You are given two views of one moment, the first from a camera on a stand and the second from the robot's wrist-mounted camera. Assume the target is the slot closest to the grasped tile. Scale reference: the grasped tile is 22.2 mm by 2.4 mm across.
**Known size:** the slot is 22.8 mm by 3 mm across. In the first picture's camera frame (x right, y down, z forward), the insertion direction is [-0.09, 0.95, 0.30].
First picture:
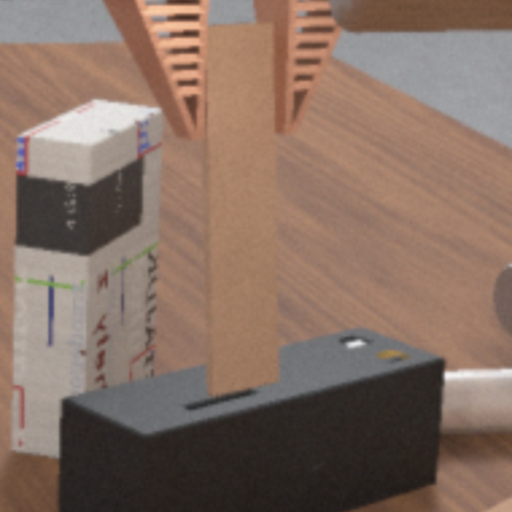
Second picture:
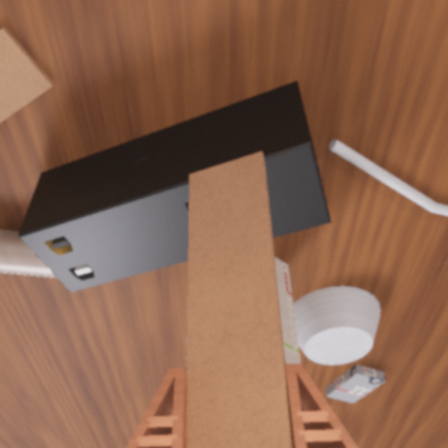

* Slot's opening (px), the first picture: x=220, y=399
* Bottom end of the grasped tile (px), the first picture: x=243, y=388
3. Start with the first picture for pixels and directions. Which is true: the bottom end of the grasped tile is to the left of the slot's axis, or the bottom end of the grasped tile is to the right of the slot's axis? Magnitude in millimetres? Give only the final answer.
6 mm right
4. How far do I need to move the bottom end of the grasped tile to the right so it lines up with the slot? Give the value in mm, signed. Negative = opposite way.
-6
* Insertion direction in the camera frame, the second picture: [0.01, -0.77, 0.63]
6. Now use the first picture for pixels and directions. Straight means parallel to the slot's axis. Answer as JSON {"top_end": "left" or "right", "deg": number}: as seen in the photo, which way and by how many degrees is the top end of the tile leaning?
{"top_end": "left", "deg": 4}
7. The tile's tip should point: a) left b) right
a
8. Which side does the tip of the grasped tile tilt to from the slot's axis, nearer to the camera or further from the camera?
Nearer
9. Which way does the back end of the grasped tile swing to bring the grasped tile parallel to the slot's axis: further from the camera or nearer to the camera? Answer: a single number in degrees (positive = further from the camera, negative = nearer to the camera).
-7
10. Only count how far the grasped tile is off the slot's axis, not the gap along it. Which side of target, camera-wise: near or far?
Near.
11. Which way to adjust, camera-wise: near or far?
Far.
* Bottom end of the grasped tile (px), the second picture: x=226, y=165
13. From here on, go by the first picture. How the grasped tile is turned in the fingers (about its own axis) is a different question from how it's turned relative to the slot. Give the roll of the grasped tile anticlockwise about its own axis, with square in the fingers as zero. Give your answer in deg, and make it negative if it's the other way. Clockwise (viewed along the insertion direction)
18
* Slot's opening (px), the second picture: x=220, y=197
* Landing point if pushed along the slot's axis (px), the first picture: x=241, y=425
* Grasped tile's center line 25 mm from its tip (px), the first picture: x=241, y=291
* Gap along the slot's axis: 10 mm
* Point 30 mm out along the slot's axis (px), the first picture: x=225, y=290
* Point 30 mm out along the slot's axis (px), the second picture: x=220, y=262
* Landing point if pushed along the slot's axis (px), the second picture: x=225, y=146
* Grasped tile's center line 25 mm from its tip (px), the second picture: x=229, y=232
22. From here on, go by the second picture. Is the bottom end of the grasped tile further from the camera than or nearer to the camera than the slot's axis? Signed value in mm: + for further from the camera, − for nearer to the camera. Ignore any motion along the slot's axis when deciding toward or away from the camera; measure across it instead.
-20
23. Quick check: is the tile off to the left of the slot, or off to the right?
It's off to the right.
